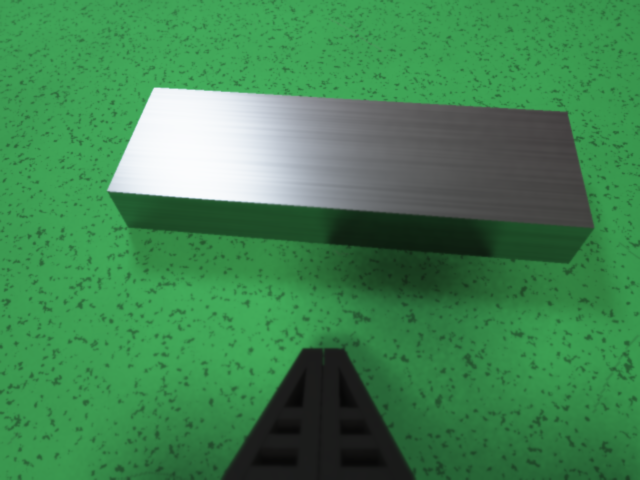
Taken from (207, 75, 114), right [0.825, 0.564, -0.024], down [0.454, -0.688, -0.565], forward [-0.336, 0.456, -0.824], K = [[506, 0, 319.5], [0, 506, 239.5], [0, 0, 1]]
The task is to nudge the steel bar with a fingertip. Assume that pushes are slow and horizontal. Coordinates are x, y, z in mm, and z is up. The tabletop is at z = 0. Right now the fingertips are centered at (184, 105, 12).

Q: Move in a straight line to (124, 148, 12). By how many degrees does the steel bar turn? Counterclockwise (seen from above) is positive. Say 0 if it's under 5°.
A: -25

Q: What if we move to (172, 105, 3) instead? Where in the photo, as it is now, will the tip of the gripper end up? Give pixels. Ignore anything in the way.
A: (283, 354)

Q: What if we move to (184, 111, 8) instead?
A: (339, 350)

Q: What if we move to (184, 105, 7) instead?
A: (323, 374)

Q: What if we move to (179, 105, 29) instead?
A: (301, 320)
